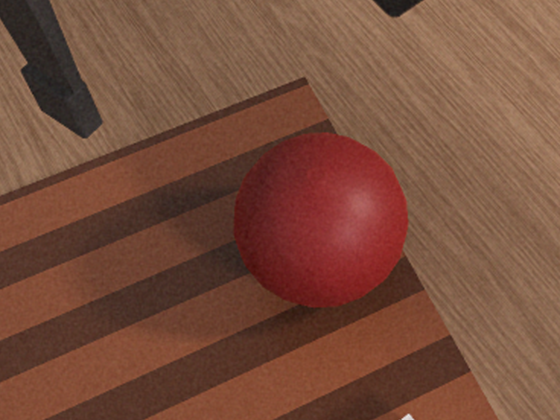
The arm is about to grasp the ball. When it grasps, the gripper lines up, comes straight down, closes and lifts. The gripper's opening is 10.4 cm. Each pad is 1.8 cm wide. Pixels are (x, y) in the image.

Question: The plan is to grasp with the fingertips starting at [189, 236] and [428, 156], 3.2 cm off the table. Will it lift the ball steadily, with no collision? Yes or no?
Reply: Yes
